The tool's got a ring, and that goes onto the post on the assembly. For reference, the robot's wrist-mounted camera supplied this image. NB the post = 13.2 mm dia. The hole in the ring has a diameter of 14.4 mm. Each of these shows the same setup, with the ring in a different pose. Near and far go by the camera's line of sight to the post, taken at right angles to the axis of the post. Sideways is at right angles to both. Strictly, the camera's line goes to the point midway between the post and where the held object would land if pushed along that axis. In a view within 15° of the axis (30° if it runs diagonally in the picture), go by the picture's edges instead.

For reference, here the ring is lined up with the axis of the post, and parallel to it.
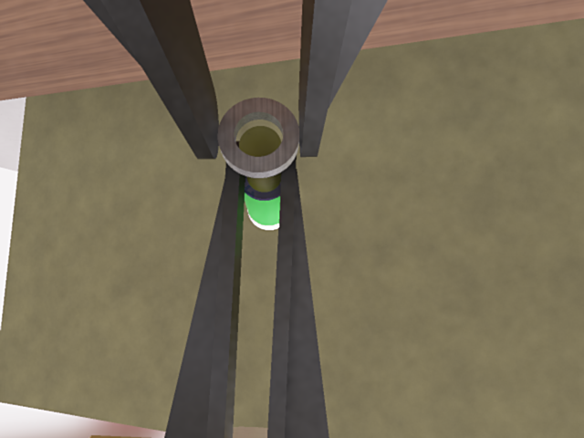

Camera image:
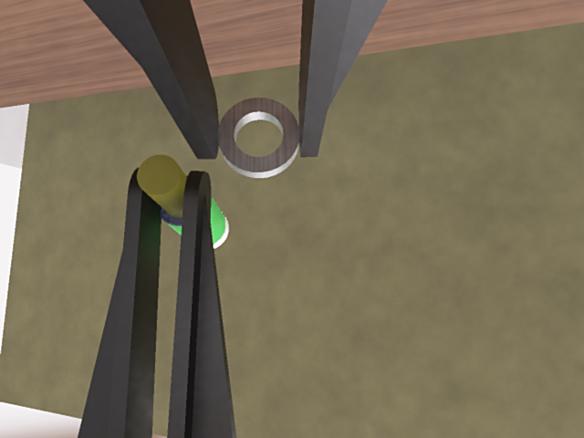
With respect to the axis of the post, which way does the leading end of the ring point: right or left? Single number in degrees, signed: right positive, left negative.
-2

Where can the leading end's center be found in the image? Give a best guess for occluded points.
[259, 141]

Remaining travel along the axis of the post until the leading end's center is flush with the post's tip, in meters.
0.0031 m

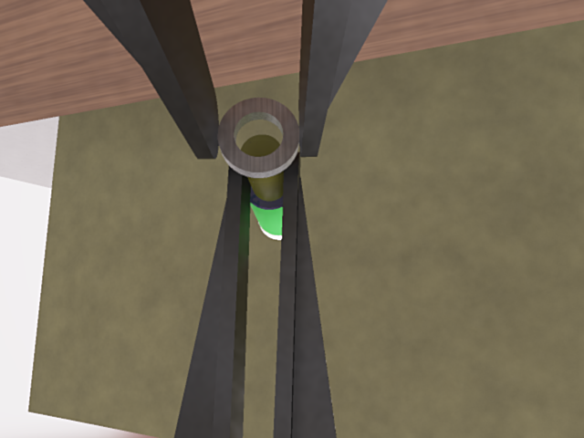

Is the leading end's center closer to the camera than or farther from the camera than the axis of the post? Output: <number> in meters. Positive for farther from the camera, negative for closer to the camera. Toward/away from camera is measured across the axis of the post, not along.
0.0026

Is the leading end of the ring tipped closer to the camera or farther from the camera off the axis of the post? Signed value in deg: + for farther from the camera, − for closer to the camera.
3

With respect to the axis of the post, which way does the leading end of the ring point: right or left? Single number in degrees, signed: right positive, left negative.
-3

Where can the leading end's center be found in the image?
[259, 141]

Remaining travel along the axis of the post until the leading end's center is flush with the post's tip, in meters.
0.0033 m
